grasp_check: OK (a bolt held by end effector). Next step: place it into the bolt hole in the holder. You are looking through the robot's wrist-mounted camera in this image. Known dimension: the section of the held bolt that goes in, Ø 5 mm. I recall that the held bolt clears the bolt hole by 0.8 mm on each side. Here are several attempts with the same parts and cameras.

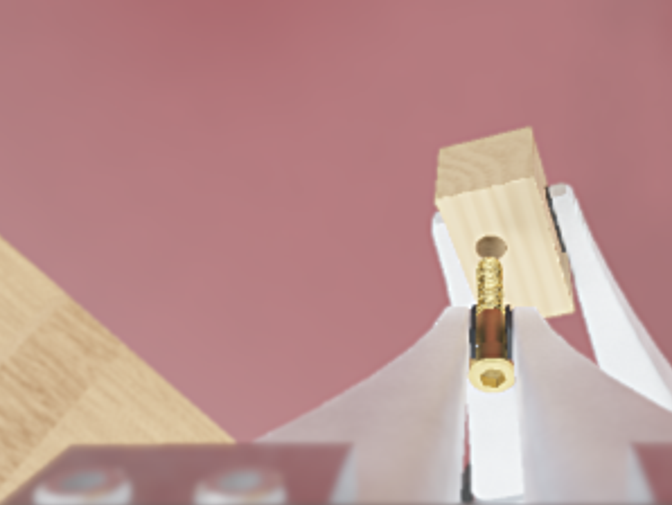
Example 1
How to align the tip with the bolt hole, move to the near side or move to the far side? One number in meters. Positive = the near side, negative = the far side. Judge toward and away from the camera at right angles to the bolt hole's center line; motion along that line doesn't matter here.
-0.0075
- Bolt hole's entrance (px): [491, 248]
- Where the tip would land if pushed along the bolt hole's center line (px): [489, 217]

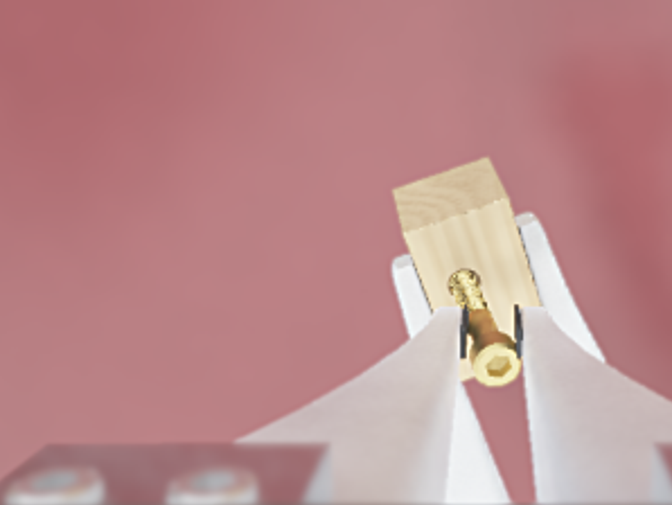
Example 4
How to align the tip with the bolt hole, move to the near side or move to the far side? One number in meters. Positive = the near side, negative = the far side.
-0.0018
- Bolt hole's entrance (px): [464, 284]
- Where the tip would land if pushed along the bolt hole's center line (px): [460, 276]

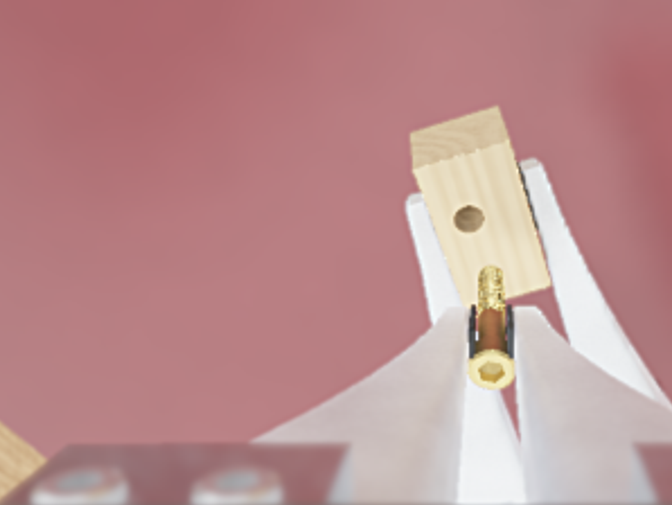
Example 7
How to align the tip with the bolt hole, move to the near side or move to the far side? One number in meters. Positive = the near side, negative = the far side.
0.0005
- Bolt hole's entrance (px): [468, 219]
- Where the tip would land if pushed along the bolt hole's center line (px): [478, 219]

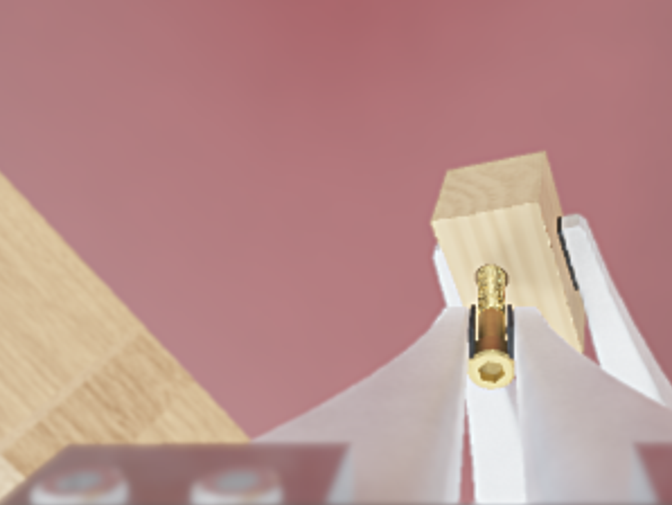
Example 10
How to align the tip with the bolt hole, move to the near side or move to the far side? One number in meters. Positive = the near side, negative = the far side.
-0.0013
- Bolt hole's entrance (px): [491, 278]
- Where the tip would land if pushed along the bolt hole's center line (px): [491, 273]

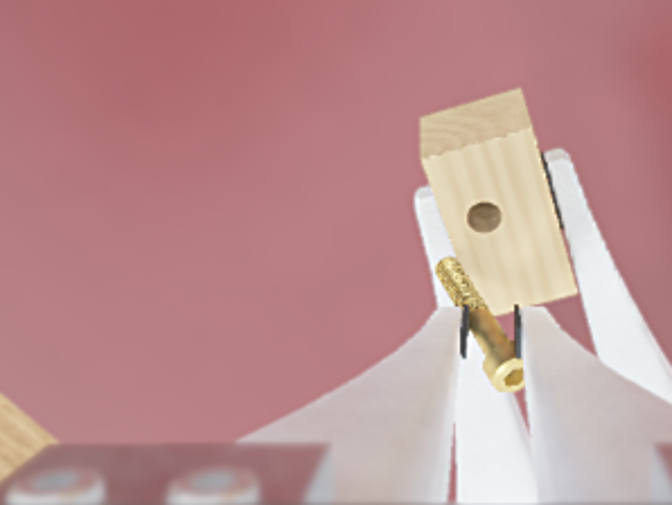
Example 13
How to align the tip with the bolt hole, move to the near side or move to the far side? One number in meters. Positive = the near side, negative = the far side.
0.0074
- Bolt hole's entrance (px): [484, 217]
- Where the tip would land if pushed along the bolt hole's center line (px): [445, 256]

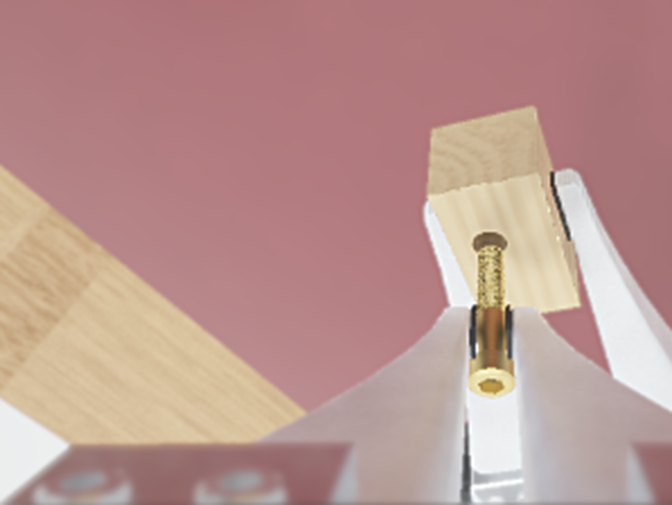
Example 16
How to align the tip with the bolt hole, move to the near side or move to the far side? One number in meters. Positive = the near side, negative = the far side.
0.0001
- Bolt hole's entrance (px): [489, 244]
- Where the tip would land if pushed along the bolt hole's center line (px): [491, 244]

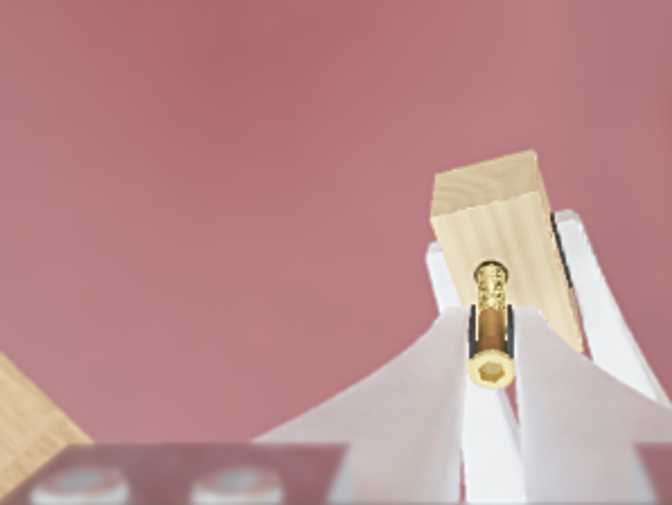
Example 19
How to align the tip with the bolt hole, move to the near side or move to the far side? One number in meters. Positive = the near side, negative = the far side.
0.0000
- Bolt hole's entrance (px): [491, 275]
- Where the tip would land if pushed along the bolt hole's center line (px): [491, 275]

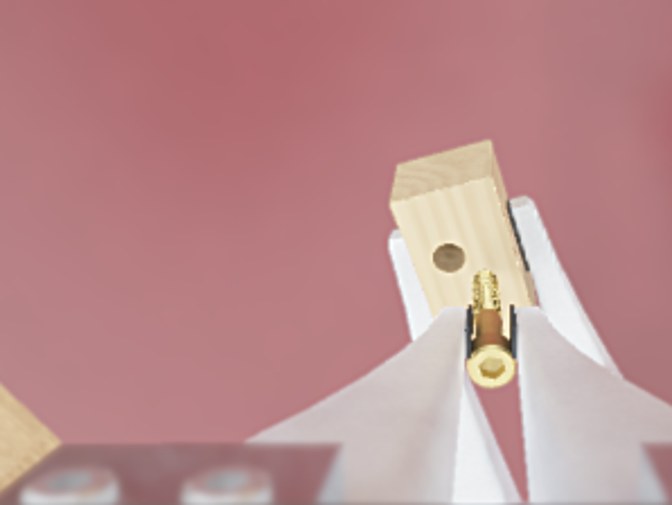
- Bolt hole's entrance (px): [449, 258]
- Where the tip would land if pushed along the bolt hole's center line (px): [484, 258]
